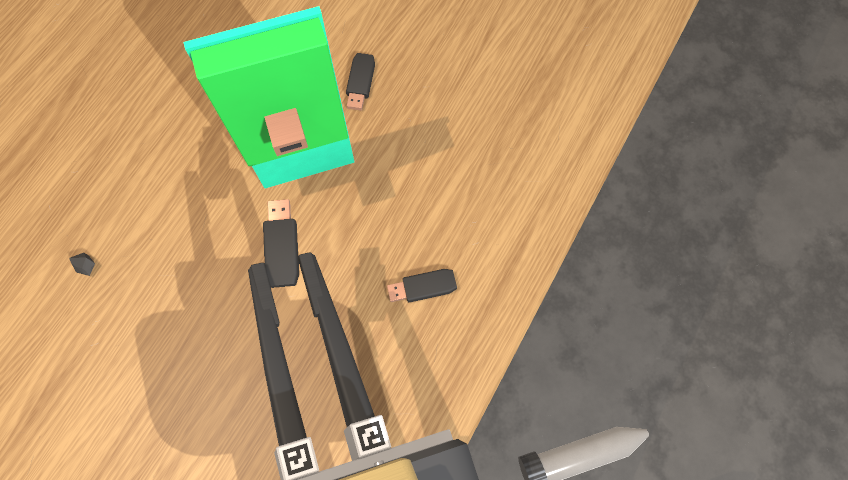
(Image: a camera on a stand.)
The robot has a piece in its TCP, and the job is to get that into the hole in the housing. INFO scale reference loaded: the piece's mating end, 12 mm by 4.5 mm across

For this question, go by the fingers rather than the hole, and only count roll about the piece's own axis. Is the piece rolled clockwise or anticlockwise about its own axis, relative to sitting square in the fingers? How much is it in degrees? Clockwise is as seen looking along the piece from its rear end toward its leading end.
anticlockwise, 16°

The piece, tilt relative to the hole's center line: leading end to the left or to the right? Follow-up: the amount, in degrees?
right, 12°

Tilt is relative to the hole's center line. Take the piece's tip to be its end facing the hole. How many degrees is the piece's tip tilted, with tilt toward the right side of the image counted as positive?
12°

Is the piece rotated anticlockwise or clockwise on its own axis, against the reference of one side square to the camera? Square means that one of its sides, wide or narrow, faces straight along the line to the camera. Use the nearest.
anticlockwise

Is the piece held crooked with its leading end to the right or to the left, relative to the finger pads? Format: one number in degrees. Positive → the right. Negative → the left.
11

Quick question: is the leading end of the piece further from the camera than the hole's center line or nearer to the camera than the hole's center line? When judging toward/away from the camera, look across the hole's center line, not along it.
further

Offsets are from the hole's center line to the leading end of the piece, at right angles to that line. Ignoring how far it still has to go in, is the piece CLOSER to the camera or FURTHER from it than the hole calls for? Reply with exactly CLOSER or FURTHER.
FURTHER

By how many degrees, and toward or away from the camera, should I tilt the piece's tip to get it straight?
6 degrees, away from the camera.

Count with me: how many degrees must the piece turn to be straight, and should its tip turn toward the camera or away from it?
6 degrees, away from the camera.

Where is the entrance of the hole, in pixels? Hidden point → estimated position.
[290, 147]

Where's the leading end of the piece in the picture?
[278, 201]

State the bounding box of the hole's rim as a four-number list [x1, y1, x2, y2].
[279, 142, 302, 152]

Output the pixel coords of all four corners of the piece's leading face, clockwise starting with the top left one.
[267, 200], [288, 199], [290, 201], [269, 203]

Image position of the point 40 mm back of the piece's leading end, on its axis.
[282, 270]

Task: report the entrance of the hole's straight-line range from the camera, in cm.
39.7 cm

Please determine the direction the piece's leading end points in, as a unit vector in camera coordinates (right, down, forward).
[-0.10, -0.97, 0.23]

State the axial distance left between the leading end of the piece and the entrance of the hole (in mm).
29.3 mm

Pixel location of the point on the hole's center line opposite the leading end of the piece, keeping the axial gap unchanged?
[303, 191]

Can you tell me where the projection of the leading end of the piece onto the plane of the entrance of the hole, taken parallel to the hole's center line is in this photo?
[266, 156]
